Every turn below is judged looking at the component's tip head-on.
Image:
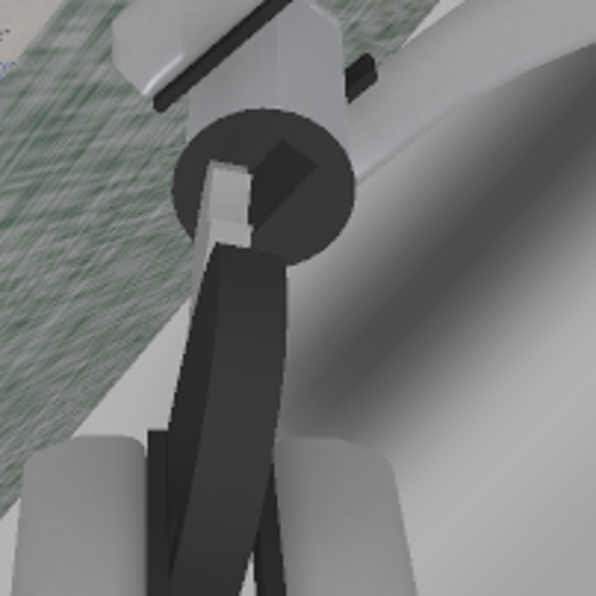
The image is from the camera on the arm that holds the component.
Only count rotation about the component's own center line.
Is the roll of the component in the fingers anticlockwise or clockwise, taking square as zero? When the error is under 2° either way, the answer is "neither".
anticlockwise
